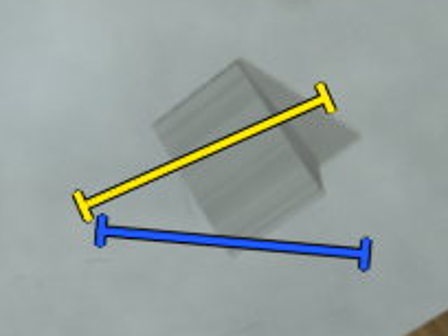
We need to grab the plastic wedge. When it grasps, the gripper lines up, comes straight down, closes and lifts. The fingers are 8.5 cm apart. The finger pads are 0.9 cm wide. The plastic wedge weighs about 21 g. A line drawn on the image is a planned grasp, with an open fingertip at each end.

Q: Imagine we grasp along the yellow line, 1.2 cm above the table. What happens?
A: It slips out of the fingers as they lift.
